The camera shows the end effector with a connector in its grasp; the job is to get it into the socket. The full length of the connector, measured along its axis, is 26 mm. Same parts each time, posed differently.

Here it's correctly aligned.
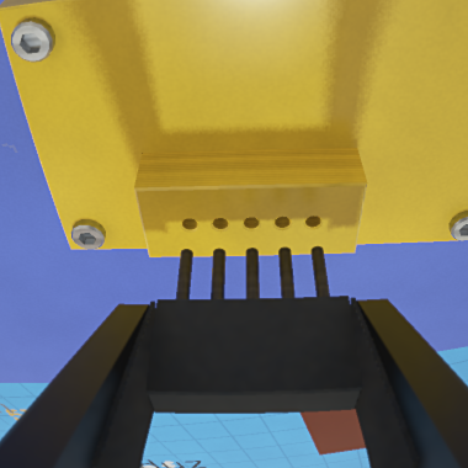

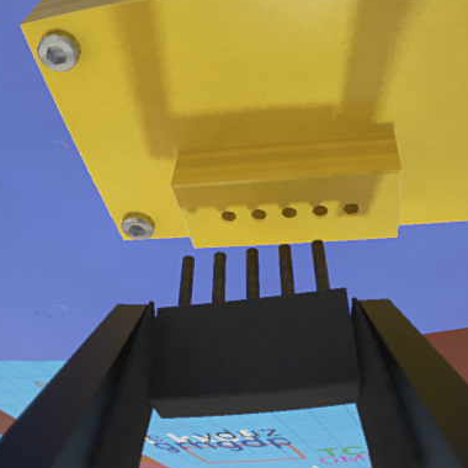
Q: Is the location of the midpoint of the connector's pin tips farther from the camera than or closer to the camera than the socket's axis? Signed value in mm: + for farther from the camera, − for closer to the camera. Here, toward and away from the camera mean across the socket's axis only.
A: 0.4
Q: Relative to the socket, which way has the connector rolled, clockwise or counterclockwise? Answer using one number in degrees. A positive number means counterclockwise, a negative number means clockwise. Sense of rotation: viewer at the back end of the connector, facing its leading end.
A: 0.3
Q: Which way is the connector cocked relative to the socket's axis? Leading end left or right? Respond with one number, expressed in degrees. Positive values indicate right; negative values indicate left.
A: -4.5
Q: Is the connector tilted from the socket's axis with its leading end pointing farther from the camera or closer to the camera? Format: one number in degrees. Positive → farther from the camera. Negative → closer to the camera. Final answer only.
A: 4.7
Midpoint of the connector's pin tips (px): (252, 251)
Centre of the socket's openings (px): (289, 214)
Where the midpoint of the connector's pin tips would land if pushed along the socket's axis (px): (255, 213)
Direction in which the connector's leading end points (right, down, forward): [0.01, -0.68, 0.74]

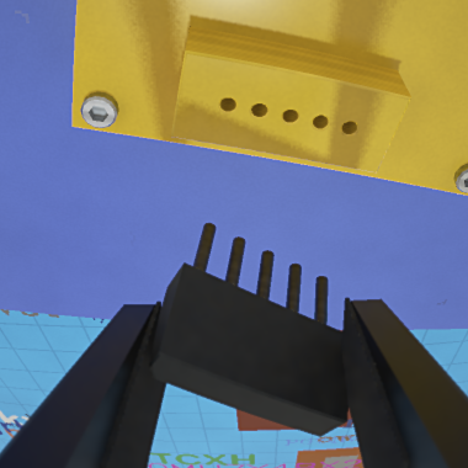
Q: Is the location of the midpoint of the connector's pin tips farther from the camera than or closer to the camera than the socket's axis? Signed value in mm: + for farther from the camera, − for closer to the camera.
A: 14.8
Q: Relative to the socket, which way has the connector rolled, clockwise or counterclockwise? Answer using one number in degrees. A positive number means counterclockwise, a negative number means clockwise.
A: -15.5
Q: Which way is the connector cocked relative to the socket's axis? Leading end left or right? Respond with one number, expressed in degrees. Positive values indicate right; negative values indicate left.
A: 7.0
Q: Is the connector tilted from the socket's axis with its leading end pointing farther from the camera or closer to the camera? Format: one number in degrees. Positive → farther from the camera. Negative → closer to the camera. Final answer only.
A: 3.1
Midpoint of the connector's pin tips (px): (267, 254)
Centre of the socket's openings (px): (290, 117)
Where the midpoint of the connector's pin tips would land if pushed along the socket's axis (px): (264, 189)
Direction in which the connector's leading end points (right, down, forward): [0.14, -0.64, 0.75]

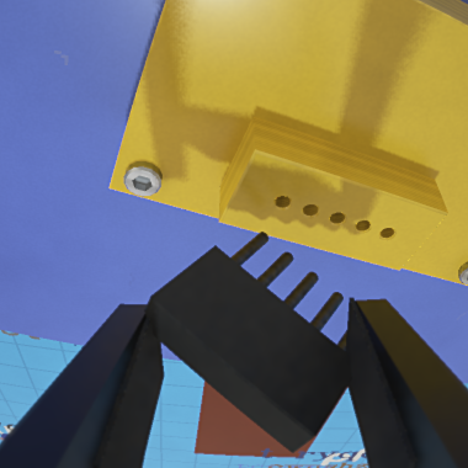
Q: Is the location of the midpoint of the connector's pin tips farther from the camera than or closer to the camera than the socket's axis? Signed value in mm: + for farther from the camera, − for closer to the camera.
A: 2.0
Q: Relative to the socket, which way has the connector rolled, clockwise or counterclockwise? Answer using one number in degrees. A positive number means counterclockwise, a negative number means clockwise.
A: -0.7
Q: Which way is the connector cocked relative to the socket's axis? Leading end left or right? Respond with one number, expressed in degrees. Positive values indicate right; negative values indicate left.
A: 27.9
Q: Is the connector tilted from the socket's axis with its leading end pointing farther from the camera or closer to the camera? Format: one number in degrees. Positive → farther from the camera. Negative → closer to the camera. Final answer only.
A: 22.1
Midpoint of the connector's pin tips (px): (312, 277)
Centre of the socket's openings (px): (337, 219)
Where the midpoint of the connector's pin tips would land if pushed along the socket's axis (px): (307, 232)
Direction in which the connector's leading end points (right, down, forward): [0.54, -0.39, 0.75]

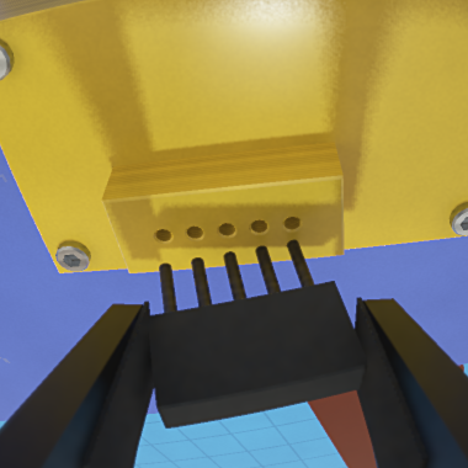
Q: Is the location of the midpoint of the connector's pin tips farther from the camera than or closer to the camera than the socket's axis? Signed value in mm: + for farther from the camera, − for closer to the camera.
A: 3.2
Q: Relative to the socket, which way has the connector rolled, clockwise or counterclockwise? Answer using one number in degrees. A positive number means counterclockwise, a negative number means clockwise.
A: -3.8
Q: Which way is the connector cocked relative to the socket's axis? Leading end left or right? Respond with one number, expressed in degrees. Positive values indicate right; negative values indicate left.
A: -11.5
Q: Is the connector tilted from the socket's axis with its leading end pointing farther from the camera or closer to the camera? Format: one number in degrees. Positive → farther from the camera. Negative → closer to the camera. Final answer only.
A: -0.8
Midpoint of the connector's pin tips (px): (229, 256)
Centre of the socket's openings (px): (226, 230)
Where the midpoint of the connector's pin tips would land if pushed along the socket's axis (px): (229, 245)
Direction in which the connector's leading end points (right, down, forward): [-0.18, -0.63, 0.76]

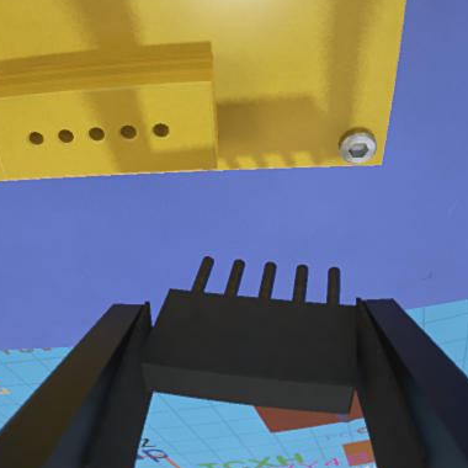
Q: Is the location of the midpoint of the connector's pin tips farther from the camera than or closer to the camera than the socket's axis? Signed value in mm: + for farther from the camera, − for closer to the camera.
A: 14.8
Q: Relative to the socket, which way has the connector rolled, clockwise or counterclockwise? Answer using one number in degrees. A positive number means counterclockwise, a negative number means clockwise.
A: 0.0
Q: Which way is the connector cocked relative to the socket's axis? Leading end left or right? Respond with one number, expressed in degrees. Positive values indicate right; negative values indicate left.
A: 12.3
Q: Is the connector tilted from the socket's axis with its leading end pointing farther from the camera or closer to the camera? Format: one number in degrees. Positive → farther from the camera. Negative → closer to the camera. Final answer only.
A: 11.6
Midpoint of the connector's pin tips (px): (270, 266)
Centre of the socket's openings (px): (96, 135)
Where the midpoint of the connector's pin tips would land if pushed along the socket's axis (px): (266, 218)
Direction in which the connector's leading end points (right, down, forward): [0.18, -0.49, 0.85]

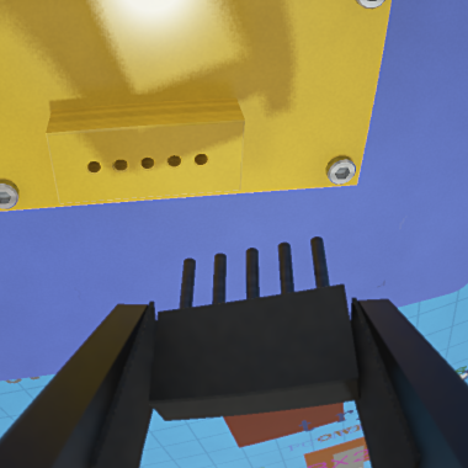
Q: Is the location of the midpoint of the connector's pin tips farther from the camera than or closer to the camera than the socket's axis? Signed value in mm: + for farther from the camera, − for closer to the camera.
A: 3.1
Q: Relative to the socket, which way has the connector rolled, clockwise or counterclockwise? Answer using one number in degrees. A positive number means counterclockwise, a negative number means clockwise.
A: 16.9
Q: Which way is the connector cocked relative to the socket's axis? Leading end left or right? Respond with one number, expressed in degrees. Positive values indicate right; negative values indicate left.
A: 10.6
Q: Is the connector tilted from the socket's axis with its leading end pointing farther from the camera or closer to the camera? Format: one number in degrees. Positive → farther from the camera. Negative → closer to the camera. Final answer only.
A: -3.1
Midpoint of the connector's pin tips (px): (252, 251)
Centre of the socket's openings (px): (147, 163)
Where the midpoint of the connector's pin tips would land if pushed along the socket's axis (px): (226, 163)
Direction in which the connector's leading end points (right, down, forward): [0.01, -0.68, 0.74]
